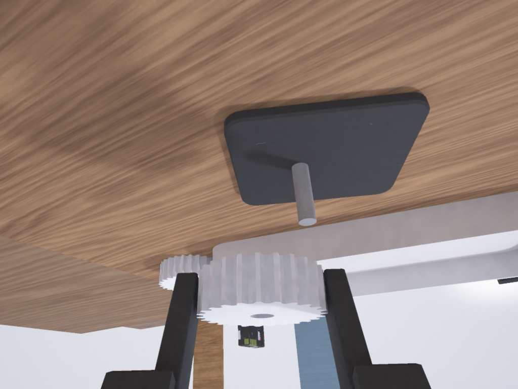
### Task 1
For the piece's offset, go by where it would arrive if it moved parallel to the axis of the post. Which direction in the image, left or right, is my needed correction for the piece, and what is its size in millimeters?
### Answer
Right, 21 mm
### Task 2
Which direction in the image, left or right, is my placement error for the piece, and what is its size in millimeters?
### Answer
Left, 21 mm
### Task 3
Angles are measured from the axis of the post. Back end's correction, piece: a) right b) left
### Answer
a
